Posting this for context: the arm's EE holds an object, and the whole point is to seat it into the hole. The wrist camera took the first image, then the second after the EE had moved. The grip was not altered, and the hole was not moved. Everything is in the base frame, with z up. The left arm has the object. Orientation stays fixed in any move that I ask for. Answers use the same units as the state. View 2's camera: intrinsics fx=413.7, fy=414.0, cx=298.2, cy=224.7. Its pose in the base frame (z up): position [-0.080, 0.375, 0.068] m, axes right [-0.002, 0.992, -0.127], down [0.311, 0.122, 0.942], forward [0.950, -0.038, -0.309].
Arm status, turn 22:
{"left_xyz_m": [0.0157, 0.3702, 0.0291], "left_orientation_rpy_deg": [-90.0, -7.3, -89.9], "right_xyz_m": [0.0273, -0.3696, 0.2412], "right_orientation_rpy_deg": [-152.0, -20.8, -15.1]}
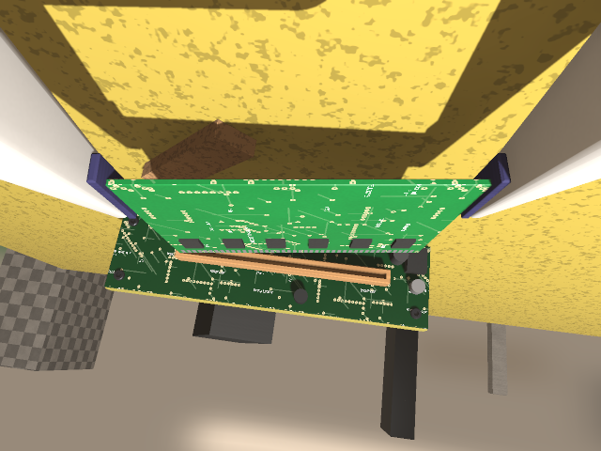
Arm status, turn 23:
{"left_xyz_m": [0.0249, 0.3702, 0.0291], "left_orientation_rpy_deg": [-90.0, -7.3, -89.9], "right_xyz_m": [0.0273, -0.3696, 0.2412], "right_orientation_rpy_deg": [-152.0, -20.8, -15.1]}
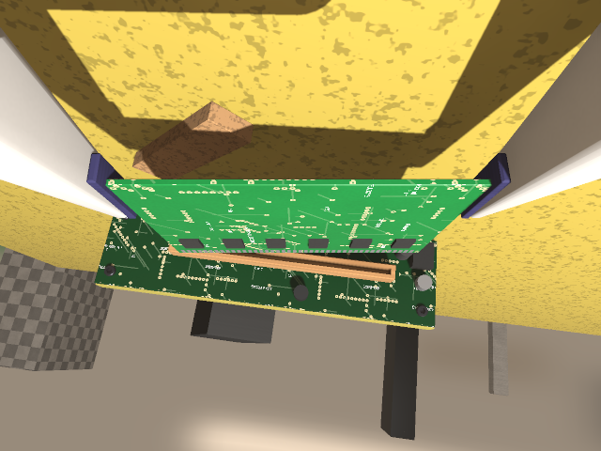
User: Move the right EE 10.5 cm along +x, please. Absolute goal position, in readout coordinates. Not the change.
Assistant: [0.1323, -0.3696, 0.2412]
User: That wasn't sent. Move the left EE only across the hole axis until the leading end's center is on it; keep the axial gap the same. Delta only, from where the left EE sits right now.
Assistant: [0.0000, -0.0070, 0.0000]
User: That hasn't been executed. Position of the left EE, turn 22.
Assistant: [0.0157, 0.3702, 0.0291]
